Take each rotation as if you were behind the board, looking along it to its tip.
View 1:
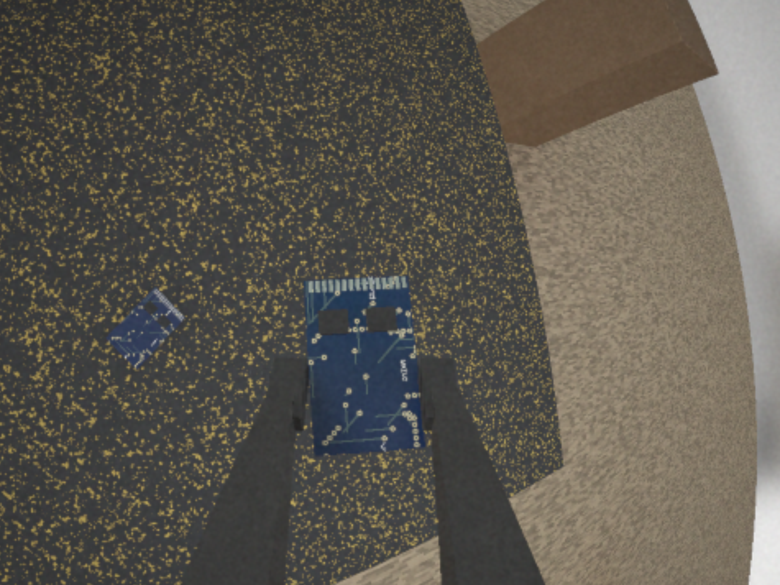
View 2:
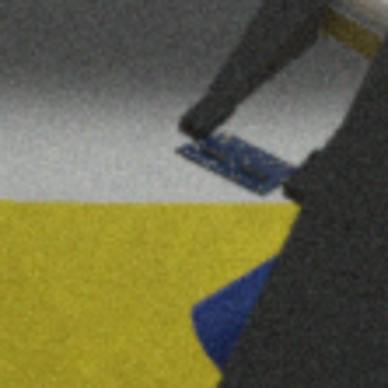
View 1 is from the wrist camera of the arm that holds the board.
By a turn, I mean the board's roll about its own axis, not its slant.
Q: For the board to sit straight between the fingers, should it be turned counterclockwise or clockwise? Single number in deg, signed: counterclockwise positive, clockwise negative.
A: 4
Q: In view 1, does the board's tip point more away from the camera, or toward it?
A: Away
